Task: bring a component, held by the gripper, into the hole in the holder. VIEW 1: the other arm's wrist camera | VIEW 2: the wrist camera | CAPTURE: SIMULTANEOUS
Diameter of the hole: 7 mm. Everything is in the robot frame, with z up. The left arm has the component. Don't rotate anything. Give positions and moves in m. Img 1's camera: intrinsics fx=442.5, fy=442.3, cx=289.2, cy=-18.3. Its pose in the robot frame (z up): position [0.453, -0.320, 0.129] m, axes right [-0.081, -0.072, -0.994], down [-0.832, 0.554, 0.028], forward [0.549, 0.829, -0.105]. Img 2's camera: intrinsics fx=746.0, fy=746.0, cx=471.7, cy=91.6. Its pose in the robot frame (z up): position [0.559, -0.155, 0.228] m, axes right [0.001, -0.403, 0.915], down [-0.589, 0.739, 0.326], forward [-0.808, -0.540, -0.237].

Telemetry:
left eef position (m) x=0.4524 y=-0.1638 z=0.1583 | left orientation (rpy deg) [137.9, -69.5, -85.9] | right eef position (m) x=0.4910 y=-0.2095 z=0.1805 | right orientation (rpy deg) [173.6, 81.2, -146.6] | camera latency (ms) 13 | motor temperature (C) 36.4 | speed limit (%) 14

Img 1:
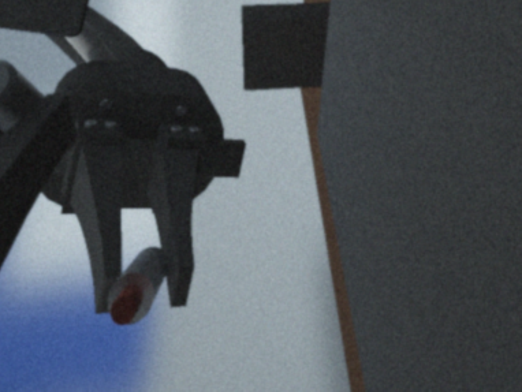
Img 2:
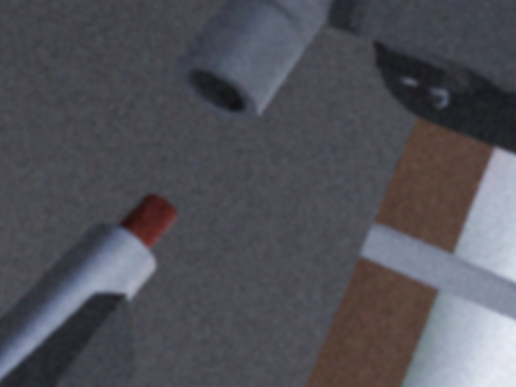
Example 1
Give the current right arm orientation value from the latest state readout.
[173.6, 81.2, -146.6]
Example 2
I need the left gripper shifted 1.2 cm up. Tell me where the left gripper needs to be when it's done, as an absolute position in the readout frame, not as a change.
x=0.4524 y=-0.1638 z=0.1703
